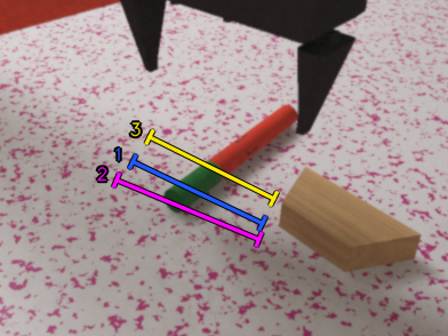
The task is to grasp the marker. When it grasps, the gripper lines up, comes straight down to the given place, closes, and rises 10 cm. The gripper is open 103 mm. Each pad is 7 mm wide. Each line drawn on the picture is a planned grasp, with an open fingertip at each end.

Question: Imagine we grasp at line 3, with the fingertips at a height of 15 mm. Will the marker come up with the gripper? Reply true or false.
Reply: false
